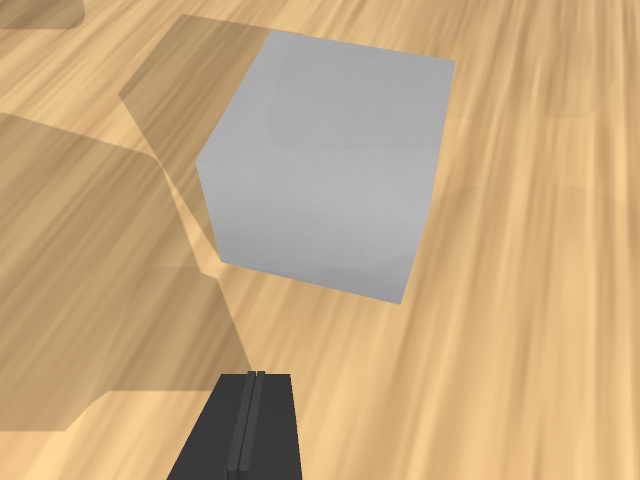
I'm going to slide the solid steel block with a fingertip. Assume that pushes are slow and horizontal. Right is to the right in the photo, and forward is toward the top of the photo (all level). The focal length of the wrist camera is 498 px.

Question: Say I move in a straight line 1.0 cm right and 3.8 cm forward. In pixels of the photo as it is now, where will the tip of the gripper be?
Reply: (315, 235)

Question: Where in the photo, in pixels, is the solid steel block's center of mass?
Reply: (334, 164)

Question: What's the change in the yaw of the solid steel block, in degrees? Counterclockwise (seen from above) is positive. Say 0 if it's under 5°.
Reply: 0

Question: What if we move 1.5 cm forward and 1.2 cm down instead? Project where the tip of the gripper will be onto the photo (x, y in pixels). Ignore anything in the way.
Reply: (266, 351)
